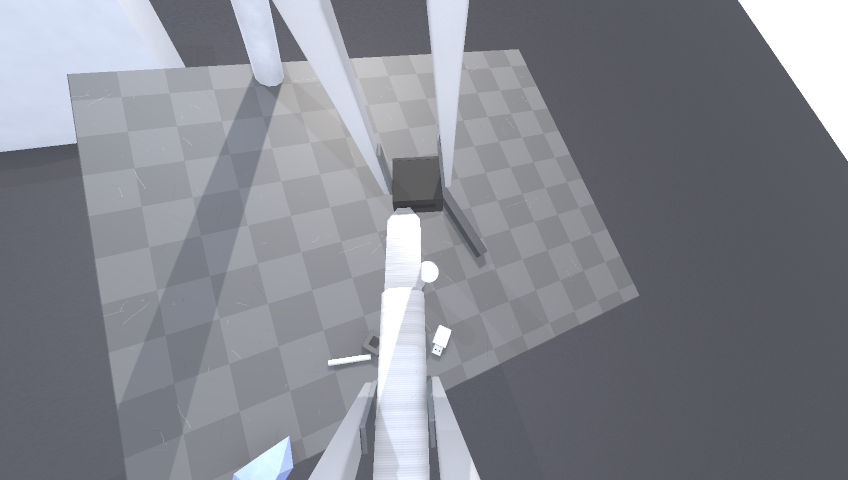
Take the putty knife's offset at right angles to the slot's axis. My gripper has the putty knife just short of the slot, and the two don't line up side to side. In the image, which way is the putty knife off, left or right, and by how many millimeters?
Left, 7 mm
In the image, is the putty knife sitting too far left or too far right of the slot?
Left
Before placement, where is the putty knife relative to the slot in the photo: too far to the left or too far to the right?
It's too far to the left.
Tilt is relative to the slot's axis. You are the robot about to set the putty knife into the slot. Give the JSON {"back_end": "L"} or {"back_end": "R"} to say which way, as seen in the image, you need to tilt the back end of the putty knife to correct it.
{"back_end": "R"}
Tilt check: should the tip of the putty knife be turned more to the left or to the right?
left
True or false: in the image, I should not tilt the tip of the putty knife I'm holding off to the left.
False
